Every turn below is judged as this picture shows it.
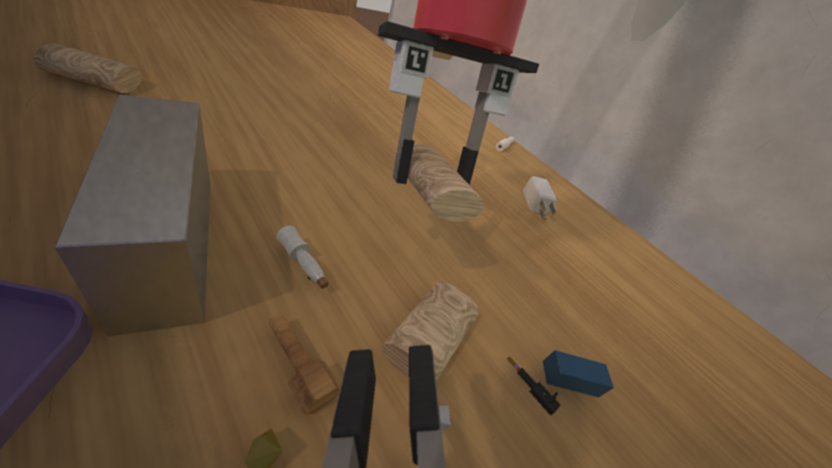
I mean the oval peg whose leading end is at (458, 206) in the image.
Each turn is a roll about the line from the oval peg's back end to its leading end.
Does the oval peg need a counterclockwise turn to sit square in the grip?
yes
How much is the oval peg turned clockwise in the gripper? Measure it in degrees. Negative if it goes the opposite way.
+7
